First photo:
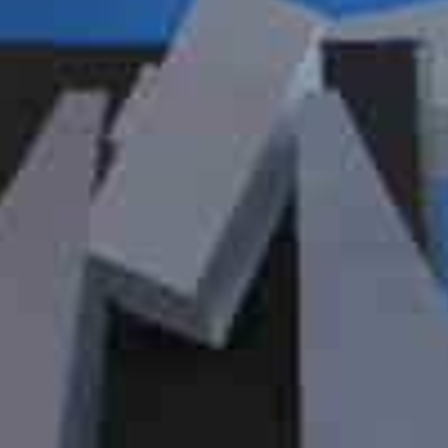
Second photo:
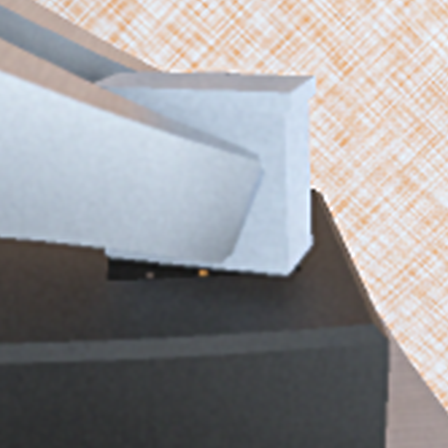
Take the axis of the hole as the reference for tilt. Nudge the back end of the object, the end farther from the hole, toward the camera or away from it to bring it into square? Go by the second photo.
Toward the camera
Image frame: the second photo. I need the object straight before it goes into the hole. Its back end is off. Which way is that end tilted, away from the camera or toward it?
Away from the camera.
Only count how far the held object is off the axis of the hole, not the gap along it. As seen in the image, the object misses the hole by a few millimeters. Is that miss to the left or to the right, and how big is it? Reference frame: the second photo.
To the right, 1 mm
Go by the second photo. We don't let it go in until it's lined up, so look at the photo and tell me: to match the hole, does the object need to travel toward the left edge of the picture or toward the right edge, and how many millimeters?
Toward the left edge, 1 mm
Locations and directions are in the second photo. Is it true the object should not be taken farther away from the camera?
No
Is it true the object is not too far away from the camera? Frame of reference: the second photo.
Yes
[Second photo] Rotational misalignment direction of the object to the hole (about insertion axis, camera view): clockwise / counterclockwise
clockwise
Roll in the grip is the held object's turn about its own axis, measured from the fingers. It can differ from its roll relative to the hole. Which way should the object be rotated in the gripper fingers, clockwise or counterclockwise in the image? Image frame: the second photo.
Counterclockwise
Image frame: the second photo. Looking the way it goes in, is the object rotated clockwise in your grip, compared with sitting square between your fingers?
Yes
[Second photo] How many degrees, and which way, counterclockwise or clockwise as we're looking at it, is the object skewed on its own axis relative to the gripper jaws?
23.8 degrees clockwise
